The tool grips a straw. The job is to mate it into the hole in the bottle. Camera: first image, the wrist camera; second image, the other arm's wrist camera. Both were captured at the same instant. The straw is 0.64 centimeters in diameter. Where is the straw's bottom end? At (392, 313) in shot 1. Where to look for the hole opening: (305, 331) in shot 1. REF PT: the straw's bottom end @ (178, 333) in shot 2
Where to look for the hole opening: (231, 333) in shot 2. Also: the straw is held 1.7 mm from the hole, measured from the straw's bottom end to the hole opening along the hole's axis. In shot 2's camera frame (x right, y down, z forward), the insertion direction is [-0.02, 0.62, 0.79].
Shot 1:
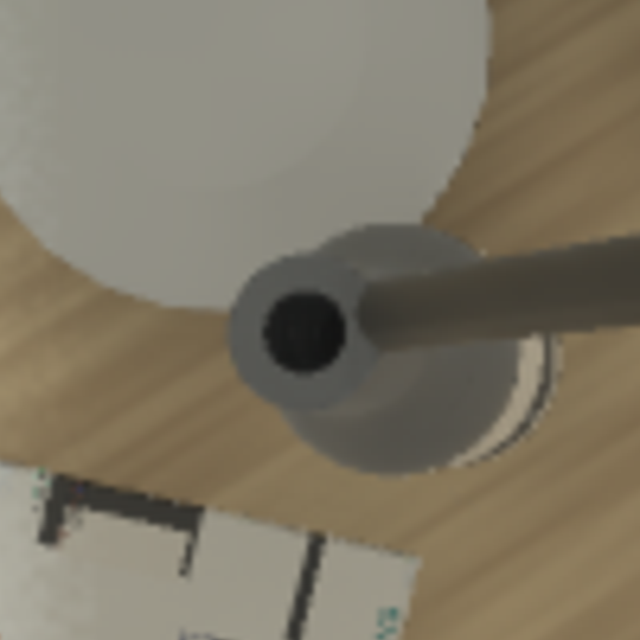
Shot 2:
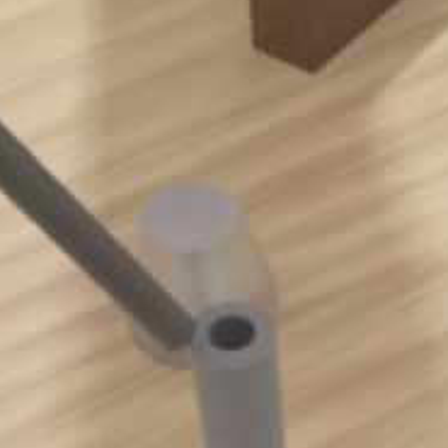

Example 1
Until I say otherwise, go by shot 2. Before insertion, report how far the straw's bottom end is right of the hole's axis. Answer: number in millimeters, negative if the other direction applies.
-7.7

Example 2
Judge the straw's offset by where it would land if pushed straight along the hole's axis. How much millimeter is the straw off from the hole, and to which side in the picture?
7.7 mm to the left

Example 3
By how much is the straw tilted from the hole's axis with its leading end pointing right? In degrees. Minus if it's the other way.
28

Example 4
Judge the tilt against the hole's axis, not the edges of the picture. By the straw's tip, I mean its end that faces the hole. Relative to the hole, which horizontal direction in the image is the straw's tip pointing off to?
Right

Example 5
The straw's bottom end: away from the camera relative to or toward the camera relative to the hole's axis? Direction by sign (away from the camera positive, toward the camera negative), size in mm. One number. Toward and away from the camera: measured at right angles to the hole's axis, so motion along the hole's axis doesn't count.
-0.3
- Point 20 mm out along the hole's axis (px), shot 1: (262, 323)
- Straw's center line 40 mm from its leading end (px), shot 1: (593, 286)
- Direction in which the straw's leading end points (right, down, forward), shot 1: [-0.48, 0.15, 0.87]
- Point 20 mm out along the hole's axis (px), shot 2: (220, 234)
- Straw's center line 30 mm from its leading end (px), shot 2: (47, 203)
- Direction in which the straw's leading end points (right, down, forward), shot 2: [0.46, 0.52, 0.72]
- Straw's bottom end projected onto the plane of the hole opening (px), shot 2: (180, 341)
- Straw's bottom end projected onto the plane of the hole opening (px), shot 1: (394, 314)
